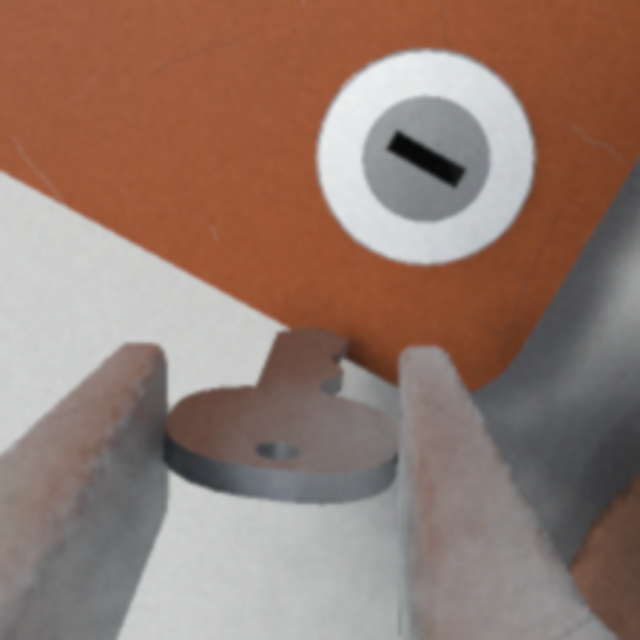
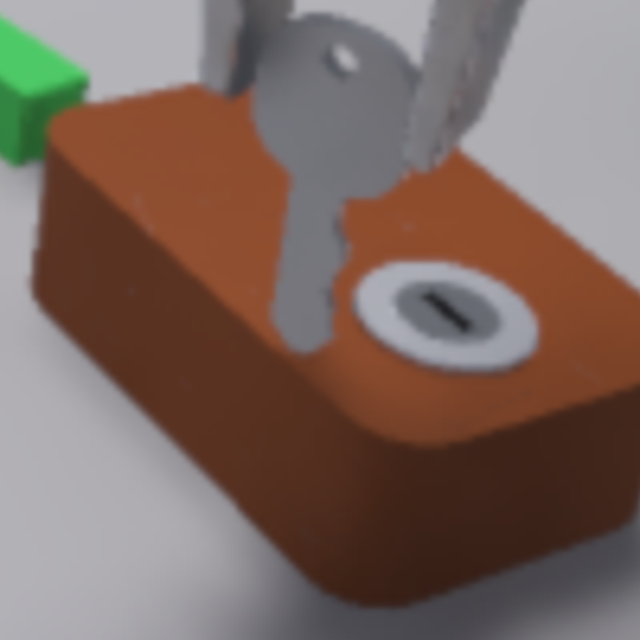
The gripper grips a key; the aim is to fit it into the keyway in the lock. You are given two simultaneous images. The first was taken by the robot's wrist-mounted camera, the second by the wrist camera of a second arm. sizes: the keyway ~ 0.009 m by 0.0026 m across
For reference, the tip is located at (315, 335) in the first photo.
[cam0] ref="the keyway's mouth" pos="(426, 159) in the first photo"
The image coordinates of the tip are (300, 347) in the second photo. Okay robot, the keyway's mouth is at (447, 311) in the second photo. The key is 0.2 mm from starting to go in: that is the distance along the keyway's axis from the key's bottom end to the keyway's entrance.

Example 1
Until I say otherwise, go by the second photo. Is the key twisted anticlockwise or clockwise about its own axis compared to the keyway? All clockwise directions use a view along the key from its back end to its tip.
anticlockwise
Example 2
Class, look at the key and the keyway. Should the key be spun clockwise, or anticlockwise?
clockwise
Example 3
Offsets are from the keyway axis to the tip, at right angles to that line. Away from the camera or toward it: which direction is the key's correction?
Away from the camera.
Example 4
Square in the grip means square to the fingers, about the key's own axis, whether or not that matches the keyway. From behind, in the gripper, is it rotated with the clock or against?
with
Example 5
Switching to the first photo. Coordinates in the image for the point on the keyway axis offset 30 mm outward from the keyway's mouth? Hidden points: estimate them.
(434, 208)
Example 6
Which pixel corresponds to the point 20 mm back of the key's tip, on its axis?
(298, 392)
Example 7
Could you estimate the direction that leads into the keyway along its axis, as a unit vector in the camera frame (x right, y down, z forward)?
[-0.01, -0.20, 0.98]
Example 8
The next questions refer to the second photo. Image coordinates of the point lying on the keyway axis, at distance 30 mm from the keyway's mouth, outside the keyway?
(497, 109)
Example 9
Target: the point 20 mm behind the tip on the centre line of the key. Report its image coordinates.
(322, 208)
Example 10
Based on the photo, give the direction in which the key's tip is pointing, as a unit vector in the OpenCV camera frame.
[-0.04, 0.74, 0.67]
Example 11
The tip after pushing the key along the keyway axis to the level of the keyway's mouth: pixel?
(300, 348)
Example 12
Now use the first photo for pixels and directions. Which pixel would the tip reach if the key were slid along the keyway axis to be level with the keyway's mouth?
(315, 335)
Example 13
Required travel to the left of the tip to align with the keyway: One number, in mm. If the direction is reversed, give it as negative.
-12.4
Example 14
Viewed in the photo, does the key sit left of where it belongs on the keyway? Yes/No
Yes
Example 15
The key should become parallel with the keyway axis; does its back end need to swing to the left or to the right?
right
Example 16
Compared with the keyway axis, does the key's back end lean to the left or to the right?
left
